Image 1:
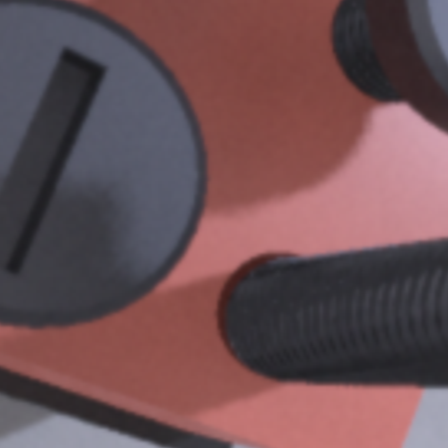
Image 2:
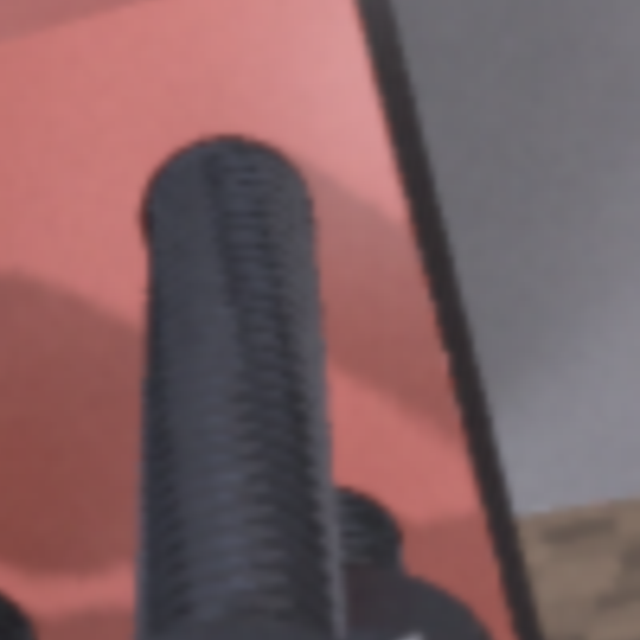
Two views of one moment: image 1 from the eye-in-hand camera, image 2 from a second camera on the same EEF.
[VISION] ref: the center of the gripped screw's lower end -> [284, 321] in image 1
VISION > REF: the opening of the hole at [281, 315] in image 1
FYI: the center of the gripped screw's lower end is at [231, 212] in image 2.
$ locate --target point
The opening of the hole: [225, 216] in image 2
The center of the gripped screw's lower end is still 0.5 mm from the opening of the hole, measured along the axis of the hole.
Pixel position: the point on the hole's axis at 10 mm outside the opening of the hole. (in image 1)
[312, 317]
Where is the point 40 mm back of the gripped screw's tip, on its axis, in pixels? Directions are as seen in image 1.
[430, 314]
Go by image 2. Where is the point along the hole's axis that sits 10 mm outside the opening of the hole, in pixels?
[231, 265]
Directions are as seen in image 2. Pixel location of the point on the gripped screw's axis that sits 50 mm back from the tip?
[237, 511]
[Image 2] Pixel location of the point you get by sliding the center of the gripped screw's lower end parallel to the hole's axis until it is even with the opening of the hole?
[230, 209]
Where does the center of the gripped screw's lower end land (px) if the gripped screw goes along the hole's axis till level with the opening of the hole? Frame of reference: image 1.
[283, 321]
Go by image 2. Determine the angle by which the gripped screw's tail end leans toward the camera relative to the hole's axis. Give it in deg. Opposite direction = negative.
-2
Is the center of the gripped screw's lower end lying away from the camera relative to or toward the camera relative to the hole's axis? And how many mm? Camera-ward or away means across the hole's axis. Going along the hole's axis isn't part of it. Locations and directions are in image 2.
Toward, 1 mm
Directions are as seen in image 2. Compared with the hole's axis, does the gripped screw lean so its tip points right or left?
Right
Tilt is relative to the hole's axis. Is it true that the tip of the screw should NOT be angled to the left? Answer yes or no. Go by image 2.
no
